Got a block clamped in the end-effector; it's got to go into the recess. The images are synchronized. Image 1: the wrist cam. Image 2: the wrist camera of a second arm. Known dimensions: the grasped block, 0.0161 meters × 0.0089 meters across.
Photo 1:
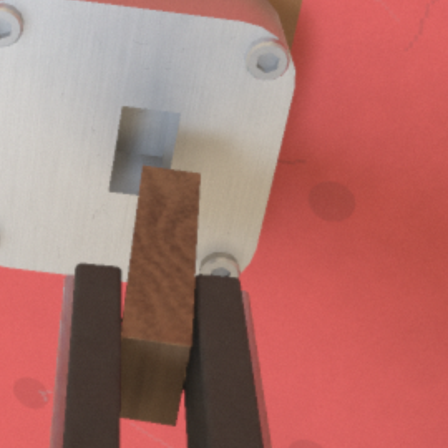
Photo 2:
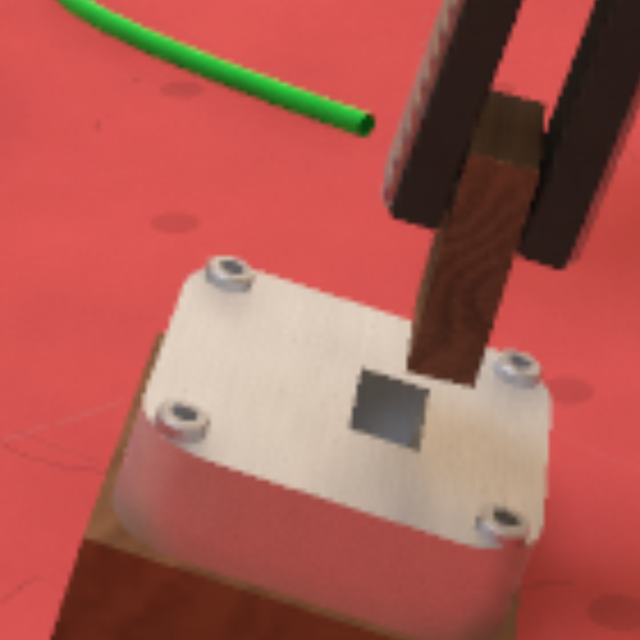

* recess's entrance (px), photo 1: (143, 153)
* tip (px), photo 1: (165, 207)
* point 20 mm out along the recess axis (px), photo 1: (145, 224)
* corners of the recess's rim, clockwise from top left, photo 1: (122, 105), (181, 113), (164, 199), (108, 191)
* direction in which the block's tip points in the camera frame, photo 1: [0.13, -0.54, 0.83]
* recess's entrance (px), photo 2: (389, 408)
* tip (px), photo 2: (444, 343)
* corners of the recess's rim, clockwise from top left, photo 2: (361, 367), (429, 389), (419, 451), (348, 428)
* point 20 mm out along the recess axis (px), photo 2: (437, 280)
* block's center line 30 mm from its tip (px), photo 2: (500, 153)
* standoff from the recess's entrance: 13 mm
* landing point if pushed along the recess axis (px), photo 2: (414, 423)
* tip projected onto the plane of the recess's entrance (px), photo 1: (163, 164)
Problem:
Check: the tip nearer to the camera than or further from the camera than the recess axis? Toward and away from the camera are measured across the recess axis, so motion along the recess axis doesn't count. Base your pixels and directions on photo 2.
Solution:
nearer
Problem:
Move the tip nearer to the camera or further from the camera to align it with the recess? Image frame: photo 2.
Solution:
further
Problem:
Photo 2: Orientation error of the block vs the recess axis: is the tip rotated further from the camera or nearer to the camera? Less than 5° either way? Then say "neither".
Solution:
further
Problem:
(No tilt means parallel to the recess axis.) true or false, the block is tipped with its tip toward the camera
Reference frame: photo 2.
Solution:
false
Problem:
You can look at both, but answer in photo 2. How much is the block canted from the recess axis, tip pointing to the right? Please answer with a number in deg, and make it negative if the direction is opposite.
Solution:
3
